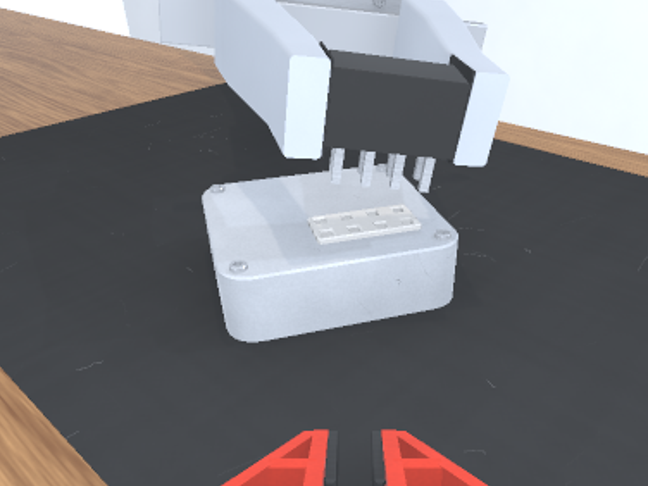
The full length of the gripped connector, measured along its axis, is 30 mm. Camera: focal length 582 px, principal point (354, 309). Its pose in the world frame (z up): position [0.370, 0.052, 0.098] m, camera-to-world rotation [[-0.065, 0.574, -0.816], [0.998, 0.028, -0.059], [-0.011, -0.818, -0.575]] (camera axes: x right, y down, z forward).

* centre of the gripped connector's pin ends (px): (377, 180)
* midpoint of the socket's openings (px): (363, 220)
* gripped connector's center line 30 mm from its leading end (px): (397, 66)
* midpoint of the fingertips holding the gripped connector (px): (397, 116)
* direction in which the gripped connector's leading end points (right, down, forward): [-0.14, 0.80, 0.59]
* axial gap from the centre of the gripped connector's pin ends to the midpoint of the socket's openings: 12.9 mm
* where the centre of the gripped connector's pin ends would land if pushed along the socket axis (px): (377, 222)
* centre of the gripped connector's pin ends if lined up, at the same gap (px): (363, 178)
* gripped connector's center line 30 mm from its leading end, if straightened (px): (379, 64)

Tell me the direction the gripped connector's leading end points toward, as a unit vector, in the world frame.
[-0.01, -0.15, -0.99]

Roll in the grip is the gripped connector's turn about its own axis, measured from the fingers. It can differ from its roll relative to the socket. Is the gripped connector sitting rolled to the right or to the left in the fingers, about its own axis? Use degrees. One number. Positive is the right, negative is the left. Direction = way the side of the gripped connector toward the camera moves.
-8.0

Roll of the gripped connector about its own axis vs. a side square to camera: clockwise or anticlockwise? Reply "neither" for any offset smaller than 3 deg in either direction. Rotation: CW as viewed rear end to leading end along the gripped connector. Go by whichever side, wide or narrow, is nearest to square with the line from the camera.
anticlockwise

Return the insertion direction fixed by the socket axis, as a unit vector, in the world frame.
[0.00, 0.00, -1.00]

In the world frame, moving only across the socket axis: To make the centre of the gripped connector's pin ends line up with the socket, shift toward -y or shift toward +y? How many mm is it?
-y, 3.9 mm

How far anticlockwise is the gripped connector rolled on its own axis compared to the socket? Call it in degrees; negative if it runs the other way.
-12.0

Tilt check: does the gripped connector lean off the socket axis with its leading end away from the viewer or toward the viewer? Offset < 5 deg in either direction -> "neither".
neither

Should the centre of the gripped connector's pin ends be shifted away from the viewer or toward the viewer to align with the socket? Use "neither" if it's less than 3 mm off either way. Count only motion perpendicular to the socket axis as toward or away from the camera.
neither
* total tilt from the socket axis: 8.6 deg
